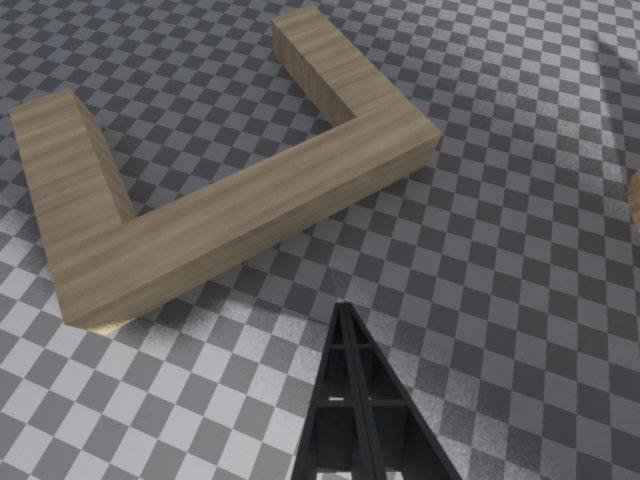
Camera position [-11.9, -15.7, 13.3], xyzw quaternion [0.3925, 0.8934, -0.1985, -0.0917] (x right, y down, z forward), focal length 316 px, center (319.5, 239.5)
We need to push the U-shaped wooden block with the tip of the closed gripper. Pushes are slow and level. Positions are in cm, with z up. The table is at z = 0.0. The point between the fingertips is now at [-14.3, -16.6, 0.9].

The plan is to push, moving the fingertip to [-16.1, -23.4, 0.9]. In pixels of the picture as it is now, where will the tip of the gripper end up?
[256, 191]

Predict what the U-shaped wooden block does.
It slides along with almost no turn.
